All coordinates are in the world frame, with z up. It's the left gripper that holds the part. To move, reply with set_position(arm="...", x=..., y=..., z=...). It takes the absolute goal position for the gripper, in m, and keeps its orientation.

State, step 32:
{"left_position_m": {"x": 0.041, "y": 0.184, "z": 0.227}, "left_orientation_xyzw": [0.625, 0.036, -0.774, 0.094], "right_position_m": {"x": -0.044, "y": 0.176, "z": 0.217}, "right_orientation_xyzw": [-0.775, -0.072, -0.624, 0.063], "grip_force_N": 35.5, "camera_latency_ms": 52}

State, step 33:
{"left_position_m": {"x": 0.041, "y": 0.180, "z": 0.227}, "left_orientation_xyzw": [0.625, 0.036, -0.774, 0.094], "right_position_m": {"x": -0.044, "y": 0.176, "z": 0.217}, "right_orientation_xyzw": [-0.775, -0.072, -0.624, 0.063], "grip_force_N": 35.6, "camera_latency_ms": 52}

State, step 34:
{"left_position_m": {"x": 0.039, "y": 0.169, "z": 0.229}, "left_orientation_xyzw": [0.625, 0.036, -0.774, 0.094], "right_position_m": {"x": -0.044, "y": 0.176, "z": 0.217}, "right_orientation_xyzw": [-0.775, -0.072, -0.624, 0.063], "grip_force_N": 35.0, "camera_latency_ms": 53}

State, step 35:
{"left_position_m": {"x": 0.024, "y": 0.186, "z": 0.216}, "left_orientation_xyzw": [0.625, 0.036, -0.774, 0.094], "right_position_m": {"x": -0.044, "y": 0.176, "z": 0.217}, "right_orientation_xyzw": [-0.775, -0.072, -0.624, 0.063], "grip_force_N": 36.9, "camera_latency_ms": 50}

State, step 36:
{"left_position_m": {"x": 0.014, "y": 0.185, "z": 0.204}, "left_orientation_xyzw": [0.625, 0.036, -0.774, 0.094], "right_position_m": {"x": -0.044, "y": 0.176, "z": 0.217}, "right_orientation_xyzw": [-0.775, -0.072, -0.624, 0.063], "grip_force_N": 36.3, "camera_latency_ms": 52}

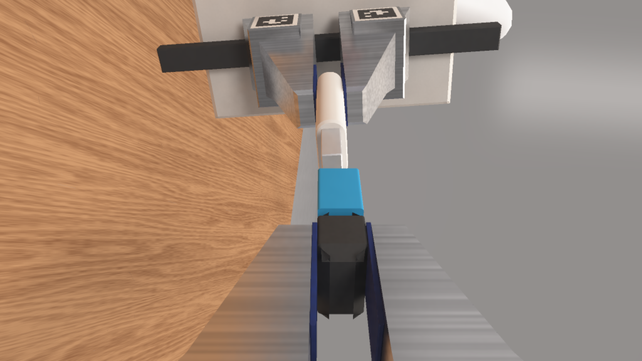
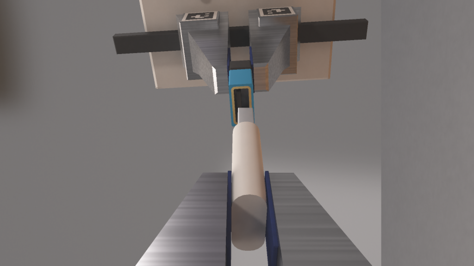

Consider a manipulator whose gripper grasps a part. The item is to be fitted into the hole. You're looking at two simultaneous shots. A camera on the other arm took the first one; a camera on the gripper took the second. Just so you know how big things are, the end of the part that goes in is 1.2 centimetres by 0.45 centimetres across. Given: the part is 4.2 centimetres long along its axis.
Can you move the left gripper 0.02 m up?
set_position(arm="left", x=0.014, y=0.185, z=0.224)
